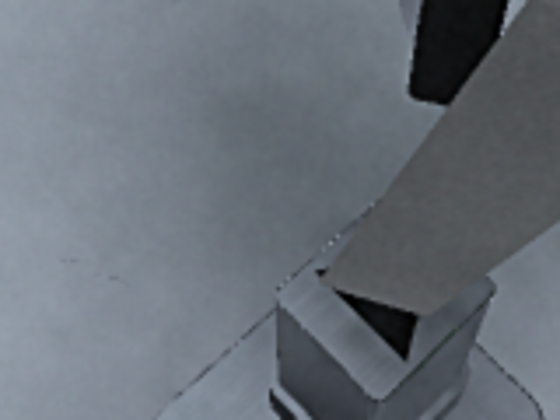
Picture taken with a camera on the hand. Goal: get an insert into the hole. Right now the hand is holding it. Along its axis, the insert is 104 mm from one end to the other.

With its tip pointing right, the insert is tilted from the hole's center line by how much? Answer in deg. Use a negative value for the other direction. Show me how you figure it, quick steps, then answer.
Tip at [379, 269]
50 mm back along its center line: [464, 179]
If it were straight, that would be at [405, 112]
The difference has a component of 68.5 px right
At about 8.5 px/mm, that's 68.5 / 8.5 = 8.1 mm
Its upper end leans asin(8.1 / 50) = 9° that way, so its tip points left
Answer: -9
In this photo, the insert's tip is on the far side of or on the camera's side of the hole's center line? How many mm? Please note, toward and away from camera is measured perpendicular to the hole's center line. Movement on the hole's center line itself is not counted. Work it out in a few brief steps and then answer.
Tip at [379, 269], hole at [385, 291]
Gap along the axis ≈ 15.5 mm
Pushed straight in, it lands at [374, 303]
Its miss has a component of 14.1 px towards the camera
Scale that way ≈ 5.62 px/mm
Offset = 14.1 / 5.62 = 2.5 mm
Answer: camera's side, 2.5 mm
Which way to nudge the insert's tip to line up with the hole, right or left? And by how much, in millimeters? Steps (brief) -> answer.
Tip at [379, 269], hole at [385, 291]
Gap along the axis ≈ 15.5 mm
Pushed straight in, it lands at [374, 303]
Its miss has a component of 9.4 px left
Scale that way ≈ 5.91 px/mm
Offset = 9.4 / 5.91 = 1.6 mm
Answer: right, 1.6 mm
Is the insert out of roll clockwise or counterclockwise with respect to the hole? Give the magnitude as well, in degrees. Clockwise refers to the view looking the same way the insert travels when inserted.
counterclockwise, 32°
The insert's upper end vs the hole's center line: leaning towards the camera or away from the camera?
towards
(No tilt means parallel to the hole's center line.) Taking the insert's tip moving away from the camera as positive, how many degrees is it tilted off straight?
8°
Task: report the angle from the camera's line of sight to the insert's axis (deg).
17°
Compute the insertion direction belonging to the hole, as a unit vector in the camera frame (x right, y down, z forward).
[-0.05, 0.51, 0.86]
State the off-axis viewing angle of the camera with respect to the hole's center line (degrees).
21°
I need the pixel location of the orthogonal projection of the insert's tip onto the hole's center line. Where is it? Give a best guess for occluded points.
[392, 256]
